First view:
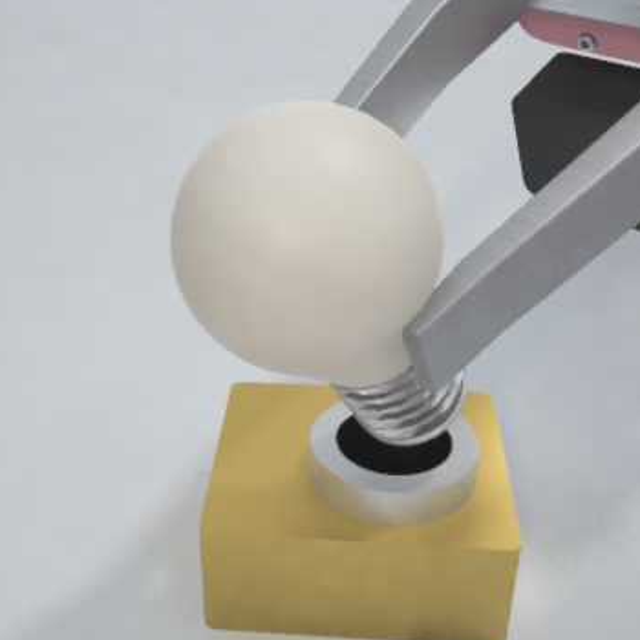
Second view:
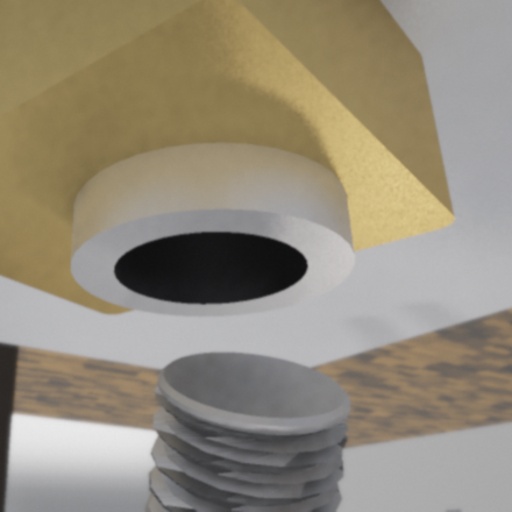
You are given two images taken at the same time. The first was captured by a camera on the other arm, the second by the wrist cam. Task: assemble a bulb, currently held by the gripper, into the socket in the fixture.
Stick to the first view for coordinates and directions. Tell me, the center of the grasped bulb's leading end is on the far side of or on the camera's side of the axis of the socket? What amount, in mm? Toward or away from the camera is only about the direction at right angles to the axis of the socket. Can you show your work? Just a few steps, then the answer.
The first view: leading end at (413, 396), socket at (393, 439)
The second view: leading end at (252, 380), socket at (209, 272)
Let g be the gap along the axis, d the offset away from the first view's camera, and s the offset to the right in the first view
s ≈ 3.6 mm
In the first view it looks 9.7 mm out along the axis: 0.81 g + 0.58 d - 0.01 s = 9.7
In the second view it looks 14.5 mm out along the axis: 0.93 g - 0.32 d - 0.19 s = 14.5
Solving: g = 14.9 mm, d = -4.1 mm
Answer: Camera's side, 4.1 mm
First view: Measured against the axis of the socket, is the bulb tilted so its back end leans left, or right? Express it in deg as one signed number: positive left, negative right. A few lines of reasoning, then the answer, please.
Leading end at (413, 396)
50 mm back along its center line: (319, 259)
If it were straight, that would be at (430, 180)
The difference has a component of 101.3 px left
At about 5.34 px/mm, that's 101.3 / 5.34 = 19.0 mm
Its back end leans asin(19.0 / 50) = 22° that way, so its leading end points right
Answer: +22
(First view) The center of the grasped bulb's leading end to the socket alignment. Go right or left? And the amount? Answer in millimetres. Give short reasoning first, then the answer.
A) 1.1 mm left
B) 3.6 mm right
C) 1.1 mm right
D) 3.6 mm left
Leading end at (413, 396), socket at (393, 439)
Gap along the axis ≈ 14.9 mm
Pushed straight in, it lands at (408, 451)
Its miss has a component of 15.8 px right
Scale that way ≈ 4.41 px/mm
Offset = 15.8 / 4.41 = 3.6 mm
Answer: D
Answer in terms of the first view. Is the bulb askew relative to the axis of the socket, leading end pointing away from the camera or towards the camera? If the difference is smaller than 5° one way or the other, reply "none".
Away
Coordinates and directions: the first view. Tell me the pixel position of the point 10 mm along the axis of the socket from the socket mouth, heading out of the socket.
(396, 403)
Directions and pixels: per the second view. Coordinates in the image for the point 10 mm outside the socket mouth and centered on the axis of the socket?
(211, 341)
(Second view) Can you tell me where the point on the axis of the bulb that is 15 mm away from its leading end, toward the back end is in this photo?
(241, 486)
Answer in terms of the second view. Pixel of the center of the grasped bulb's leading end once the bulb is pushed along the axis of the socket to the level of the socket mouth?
(246, 275)
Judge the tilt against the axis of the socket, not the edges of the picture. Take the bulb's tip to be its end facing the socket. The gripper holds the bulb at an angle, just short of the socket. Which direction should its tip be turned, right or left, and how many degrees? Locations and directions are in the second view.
Left, 8 degrees
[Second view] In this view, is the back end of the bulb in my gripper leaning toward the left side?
Yes
